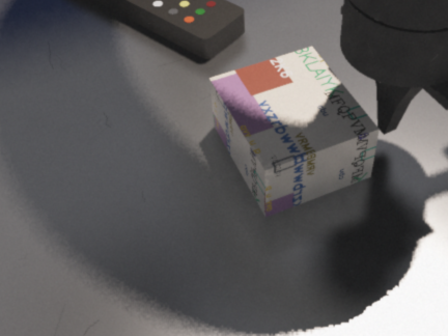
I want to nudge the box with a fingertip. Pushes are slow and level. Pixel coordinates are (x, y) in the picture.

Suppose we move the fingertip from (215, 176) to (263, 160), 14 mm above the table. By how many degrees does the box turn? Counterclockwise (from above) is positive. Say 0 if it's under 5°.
6
